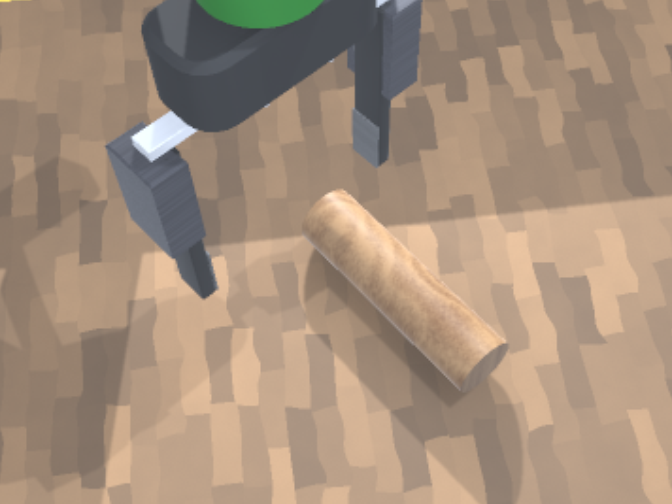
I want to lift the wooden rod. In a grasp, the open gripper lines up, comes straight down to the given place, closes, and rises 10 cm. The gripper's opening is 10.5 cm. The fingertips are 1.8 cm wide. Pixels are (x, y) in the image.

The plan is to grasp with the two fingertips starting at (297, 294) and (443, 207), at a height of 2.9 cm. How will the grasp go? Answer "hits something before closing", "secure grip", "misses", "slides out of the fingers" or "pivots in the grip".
slides out of the fingers
